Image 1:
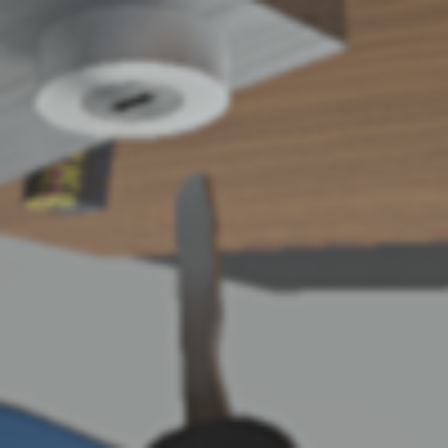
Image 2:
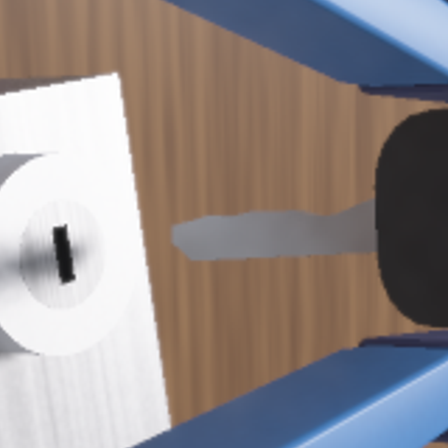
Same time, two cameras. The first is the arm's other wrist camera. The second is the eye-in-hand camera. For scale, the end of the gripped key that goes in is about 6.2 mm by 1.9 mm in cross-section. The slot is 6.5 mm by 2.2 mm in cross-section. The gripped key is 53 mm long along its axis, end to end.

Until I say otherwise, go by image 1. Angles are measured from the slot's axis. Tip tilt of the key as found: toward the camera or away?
As found, the tip is tilted 5° away from the camera.
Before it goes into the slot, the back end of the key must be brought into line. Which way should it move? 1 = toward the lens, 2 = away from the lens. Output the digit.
2
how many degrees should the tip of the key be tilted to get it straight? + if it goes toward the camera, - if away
+5°
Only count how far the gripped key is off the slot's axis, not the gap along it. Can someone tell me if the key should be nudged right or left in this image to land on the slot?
It should be nudged left.
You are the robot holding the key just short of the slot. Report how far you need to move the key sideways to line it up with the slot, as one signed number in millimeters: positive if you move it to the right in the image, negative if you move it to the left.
-8 mm
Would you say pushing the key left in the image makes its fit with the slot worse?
No
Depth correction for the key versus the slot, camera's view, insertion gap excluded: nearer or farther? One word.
nearer
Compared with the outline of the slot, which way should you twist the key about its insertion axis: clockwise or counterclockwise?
Twist it counterclockwise.
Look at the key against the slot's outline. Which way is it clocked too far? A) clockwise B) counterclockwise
A
